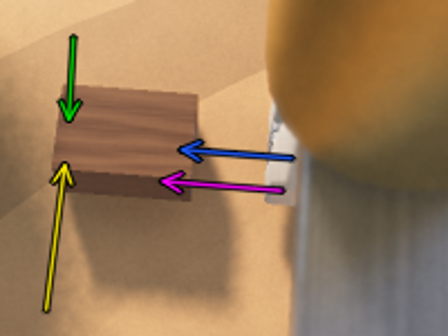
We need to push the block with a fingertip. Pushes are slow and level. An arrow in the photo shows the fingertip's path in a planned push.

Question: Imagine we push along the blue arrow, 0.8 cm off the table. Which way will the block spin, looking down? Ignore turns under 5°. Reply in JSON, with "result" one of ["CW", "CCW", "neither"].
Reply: {"result": "neither"}

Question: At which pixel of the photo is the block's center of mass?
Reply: (129, 144)

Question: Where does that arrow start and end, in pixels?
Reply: From (292, 158) to (182, 149)
